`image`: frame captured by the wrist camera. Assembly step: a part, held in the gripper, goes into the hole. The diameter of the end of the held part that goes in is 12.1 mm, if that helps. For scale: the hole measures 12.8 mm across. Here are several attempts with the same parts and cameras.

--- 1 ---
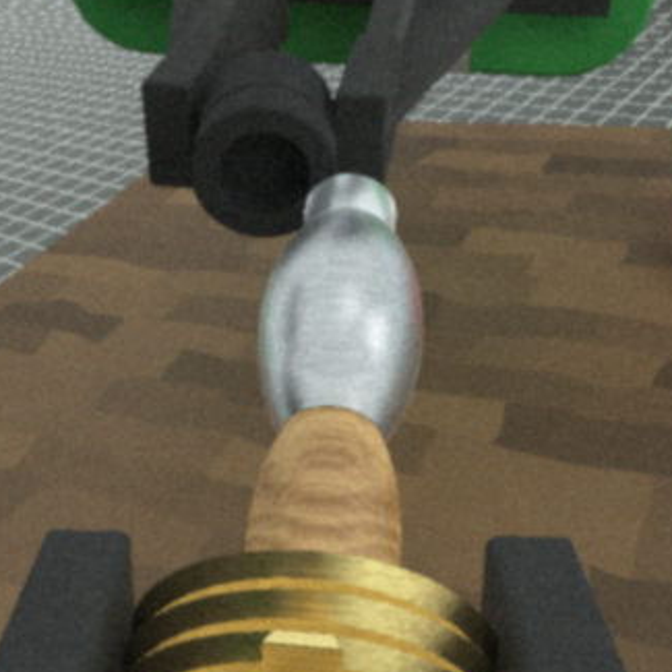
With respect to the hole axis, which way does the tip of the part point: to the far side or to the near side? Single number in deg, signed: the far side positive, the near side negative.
-9
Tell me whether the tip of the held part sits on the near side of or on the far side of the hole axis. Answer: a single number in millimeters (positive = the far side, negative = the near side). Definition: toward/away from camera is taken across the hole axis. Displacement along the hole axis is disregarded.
+3
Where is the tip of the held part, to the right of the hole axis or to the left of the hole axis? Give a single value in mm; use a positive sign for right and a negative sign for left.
+12
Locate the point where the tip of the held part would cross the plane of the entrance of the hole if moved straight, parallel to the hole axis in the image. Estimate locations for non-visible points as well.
(349, 193)

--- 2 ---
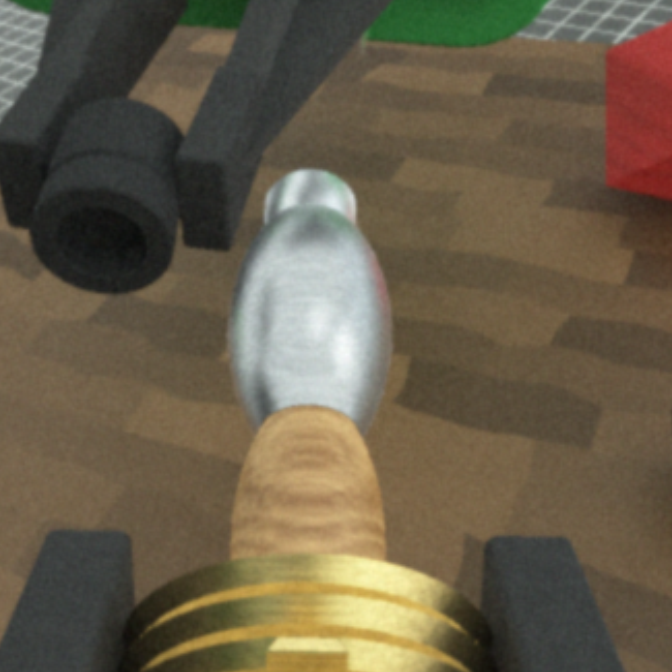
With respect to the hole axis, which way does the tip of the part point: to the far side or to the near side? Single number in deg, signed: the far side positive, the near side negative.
0
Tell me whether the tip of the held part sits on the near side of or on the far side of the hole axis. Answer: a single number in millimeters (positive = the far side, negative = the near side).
-12
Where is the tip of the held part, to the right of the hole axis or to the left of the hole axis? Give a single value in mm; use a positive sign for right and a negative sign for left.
+28
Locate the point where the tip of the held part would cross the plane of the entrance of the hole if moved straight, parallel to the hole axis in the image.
(310, 203)

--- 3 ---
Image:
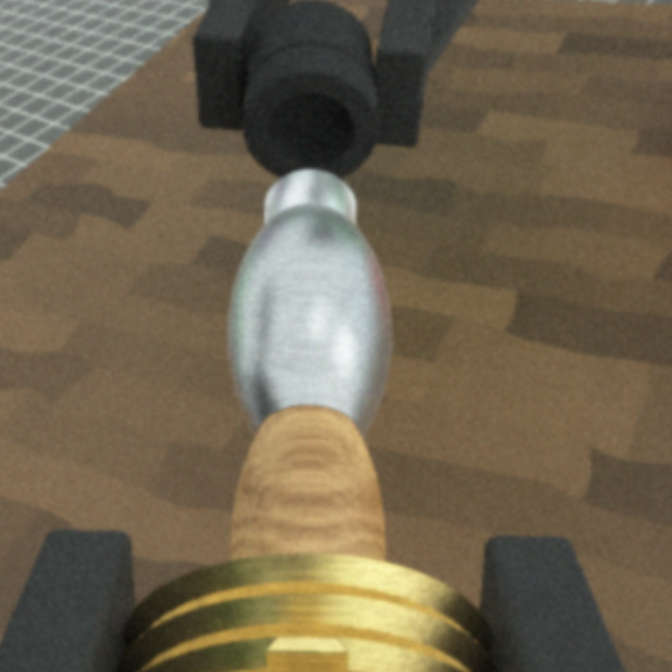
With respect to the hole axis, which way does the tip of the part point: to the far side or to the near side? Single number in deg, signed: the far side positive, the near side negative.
0
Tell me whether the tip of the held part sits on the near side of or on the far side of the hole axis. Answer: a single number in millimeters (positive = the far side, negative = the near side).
0
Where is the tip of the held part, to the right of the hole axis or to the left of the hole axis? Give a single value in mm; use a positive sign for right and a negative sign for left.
0
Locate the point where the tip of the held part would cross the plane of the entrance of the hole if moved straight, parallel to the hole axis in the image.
(310, 131)

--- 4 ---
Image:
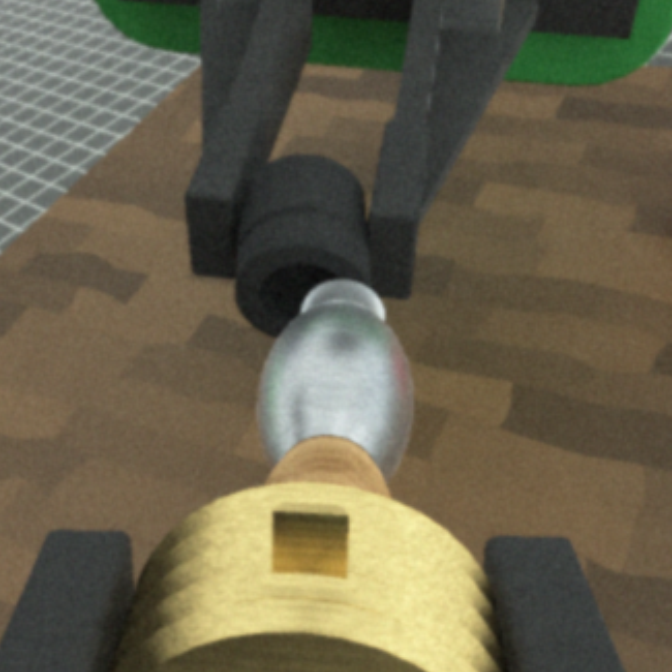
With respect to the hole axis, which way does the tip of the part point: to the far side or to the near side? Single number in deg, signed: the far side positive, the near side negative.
+19
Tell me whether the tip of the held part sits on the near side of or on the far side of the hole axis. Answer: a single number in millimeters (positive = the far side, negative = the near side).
0
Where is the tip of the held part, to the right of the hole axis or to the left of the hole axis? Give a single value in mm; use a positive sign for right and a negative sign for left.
+6
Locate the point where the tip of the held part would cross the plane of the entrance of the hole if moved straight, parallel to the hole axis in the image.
(342, 298)

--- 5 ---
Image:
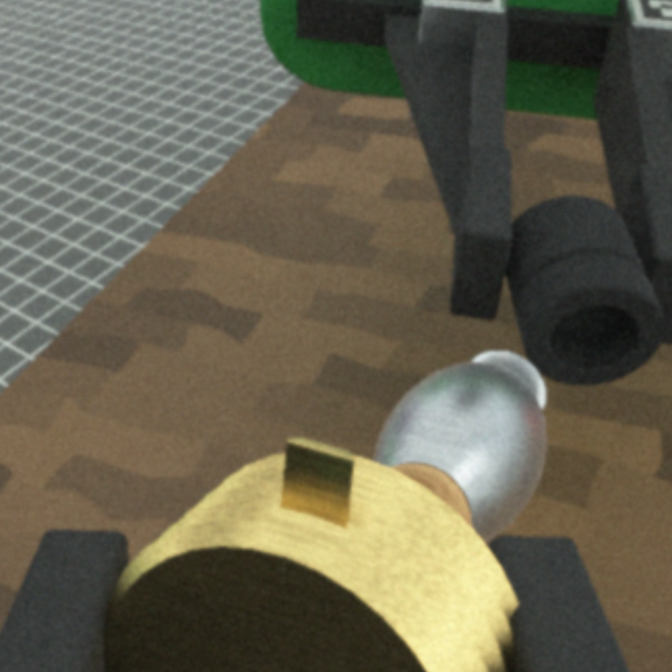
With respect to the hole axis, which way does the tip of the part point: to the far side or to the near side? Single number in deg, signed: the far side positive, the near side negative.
+32
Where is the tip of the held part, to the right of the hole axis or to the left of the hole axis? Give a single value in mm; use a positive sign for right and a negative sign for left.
-14
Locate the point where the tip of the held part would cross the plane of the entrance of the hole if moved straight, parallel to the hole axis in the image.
(495, 354)

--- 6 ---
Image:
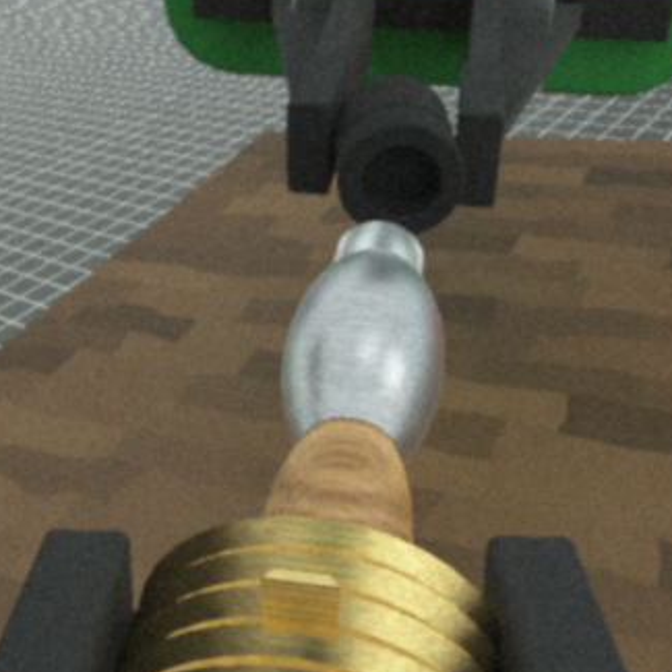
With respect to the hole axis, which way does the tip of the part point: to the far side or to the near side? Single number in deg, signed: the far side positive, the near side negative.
-1
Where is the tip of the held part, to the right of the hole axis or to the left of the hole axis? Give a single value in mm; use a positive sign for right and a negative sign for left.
-5
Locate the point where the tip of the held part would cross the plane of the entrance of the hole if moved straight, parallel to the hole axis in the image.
(371, 184)

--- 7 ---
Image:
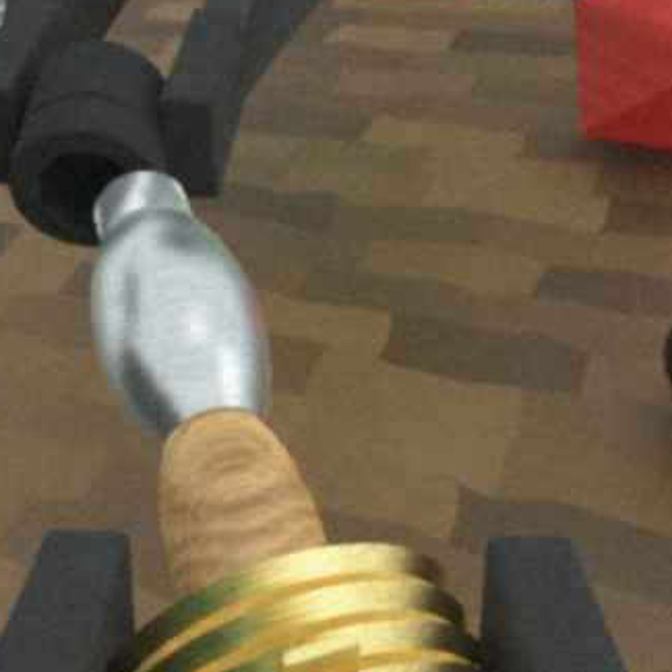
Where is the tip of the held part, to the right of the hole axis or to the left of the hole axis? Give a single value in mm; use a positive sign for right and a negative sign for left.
+7
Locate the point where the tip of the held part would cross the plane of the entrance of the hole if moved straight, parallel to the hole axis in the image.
(141, 192)

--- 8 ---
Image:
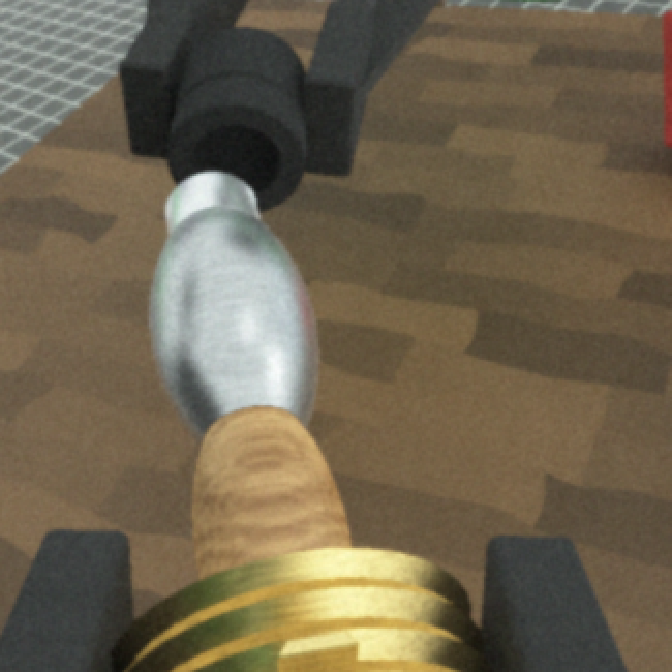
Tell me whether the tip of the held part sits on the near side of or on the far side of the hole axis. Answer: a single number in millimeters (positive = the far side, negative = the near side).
-2
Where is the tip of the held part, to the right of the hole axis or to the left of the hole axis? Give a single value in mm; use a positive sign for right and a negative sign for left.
-3
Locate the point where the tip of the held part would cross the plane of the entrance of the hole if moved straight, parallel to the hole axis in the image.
(218, 150)
